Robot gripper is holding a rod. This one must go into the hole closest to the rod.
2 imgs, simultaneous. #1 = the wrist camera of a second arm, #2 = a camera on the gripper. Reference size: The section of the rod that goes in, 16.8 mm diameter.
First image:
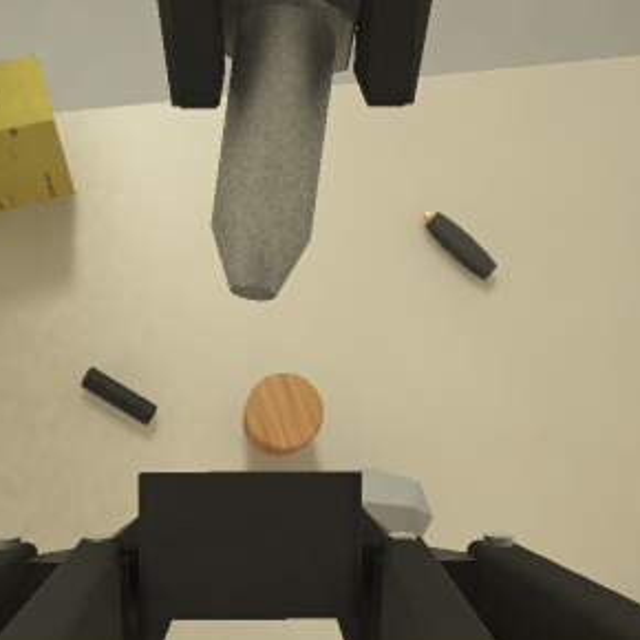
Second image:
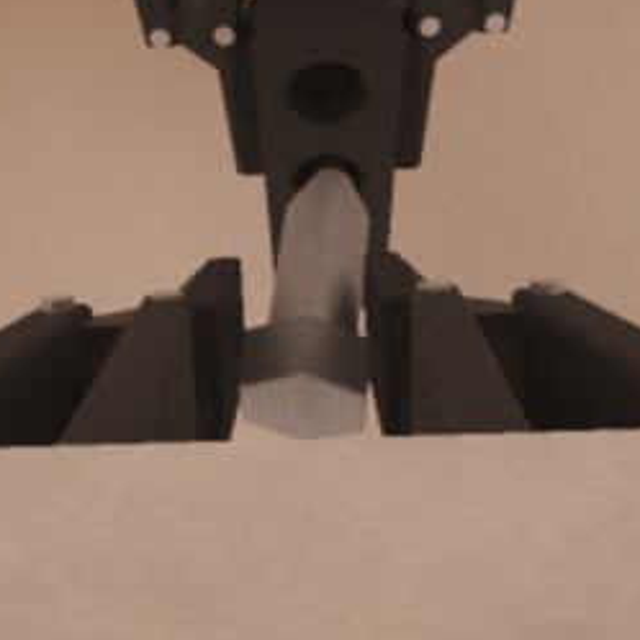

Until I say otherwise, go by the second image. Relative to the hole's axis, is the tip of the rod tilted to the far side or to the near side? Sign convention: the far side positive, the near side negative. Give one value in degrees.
0
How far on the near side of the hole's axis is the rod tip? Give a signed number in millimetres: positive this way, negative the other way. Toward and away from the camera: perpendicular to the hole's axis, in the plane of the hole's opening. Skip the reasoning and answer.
3.4
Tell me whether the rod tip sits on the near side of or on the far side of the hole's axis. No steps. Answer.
Near side
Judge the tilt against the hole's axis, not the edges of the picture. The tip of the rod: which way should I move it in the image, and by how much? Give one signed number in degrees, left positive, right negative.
8°
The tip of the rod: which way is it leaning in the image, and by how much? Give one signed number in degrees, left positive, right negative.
-8°
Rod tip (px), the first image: (252,293)
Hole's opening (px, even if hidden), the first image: (253,477)
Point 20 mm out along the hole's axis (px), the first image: (252,360)
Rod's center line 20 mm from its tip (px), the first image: (268,173)
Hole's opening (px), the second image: (327,97)
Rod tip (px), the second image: (331,181)
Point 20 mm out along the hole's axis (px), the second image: (330,157)
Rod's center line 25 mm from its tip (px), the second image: (319,276)
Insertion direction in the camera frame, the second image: [-0.01, -0.80, 0.61]
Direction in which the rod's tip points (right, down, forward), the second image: [0.13, -0.80, 0.59]
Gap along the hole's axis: 30.5 mm
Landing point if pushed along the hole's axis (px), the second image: (326,86)
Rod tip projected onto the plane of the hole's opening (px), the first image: (253,476)
